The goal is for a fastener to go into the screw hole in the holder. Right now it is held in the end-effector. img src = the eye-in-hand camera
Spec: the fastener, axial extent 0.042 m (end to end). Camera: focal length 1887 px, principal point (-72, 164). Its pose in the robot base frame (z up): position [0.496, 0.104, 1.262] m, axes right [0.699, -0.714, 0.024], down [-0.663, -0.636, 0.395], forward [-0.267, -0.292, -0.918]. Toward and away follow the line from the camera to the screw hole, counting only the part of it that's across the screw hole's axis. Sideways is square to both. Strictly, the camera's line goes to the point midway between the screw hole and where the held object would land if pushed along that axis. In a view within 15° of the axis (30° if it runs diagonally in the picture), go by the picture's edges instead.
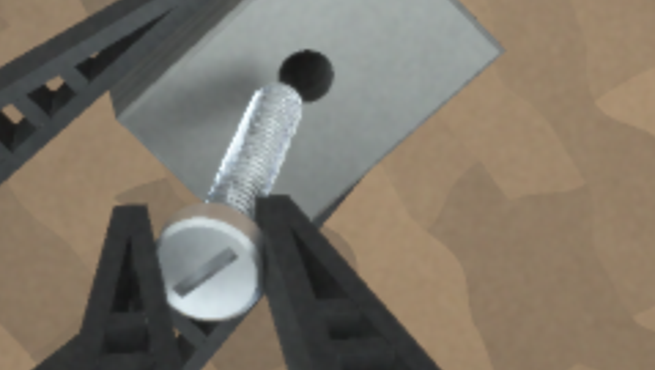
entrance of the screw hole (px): (305, 76)
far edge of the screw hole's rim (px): (318, 99)

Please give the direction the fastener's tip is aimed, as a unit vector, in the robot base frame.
[0.28, -0.22, -0.94]

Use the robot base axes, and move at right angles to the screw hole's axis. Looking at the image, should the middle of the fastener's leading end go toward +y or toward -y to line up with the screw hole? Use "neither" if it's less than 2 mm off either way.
-y
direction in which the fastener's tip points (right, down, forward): [0.33, -0.42, 0.85]
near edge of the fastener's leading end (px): (267, 83)

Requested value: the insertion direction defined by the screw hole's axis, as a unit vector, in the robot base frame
[-0.01, -0.07, -1.00]

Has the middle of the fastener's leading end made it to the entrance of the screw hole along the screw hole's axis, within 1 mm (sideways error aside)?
no
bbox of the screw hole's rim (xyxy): [277, 50, 333, 103]

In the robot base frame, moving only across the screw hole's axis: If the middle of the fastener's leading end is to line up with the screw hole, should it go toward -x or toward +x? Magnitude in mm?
+x, 3.6 mm
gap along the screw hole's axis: 10.7 mm
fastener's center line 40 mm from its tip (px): (208, 263)

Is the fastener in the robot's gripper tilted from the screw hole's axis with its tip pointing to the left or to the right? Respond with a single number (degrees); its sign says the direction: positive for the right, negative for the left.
+18.8

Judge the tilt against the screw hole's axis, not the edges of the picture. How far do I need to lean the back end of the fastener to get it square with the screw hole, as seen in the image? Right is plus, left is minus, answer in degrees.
18.8°
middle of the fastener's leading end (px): (278, 105)
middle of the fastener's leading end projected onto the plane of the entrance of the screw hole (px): (264, 77)

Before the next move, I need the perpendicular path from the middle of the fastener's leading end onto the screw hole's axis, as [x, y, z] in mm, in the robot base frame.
[3.6, -3.5, 0.2]
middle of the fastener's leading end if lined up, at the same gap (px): (321, 104)
